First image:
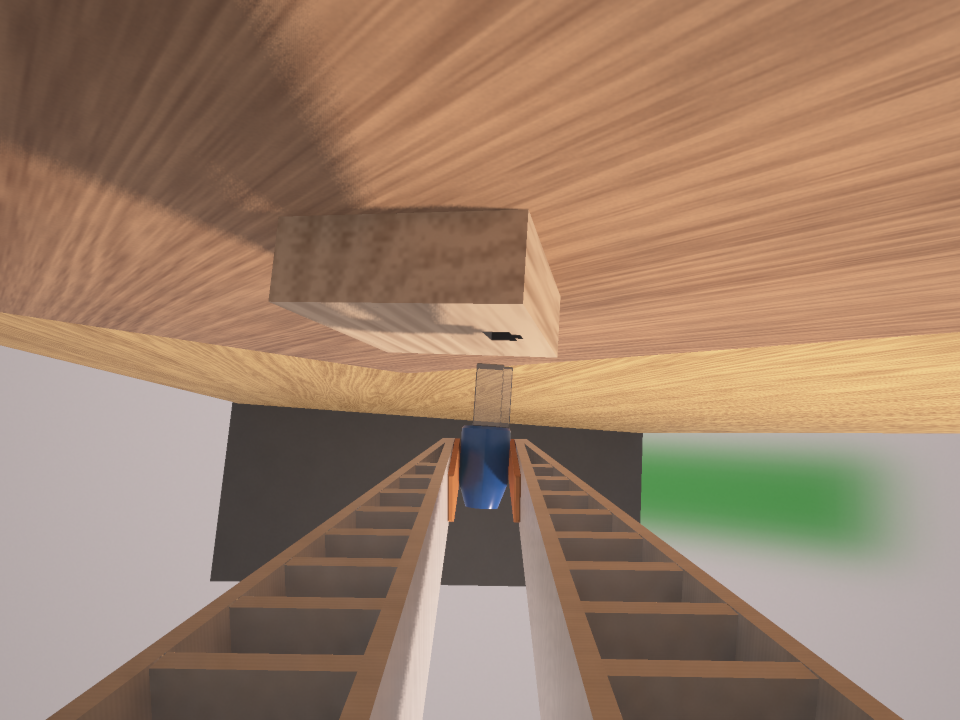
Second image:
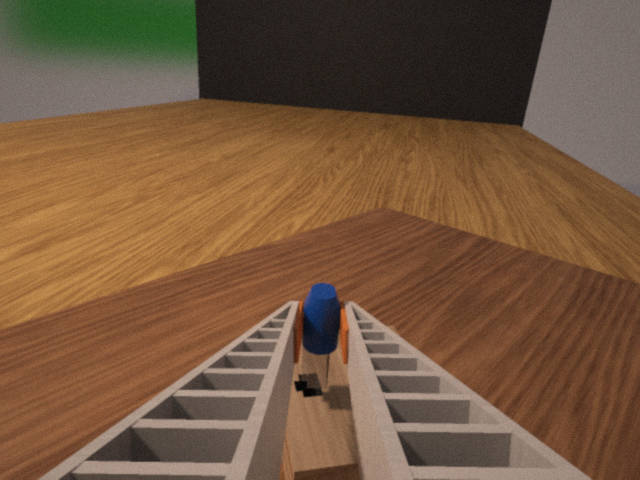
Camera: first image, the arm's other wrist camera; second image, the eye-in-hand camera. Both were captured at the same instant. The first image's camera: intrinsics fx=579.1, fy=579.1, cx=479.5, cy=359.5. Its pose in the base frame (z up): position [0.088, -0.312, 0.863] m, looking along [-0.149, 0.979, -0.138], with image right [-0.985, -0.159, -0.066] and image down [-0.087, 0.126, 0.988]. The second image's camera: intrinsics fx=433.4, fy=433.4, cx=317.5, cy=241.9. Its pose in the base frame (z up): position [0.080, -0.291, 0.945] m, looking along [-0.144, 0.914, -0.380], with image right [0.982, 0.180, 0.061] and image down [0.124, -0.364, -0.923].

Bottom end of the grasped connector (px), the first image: [490, 366]
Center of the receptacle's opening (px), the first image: [499, 336]
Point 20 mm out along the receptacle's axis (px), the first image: [495, 412]
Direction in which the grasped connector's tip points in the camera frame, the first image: [0.07, -0.99, 0.14]
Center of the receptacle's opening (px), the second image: [310, 384]
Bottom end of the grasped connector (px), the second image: [317, 377]
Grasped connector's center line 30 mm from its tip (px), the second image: [322, 301]
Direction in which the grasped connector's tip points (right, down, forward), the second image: [-0.06, 0.92, 0.38]
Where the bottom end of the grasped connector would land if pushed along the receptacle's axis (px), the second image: [315, 397]
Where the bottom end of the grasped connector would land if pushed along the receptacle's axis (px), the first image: [492, 331]

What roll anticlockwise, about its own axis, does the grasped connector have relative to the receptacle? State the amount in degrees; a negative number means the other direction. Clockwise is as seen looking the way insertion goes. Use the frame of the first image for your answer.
-13

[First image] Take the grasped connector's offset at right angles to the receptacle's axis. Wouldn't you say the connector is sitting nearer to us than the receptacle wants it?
Yes

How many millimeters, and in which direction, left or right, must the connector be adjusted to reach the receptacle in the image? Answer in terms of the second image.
2 mm, left

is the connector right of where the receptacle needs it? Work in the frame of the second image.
yes
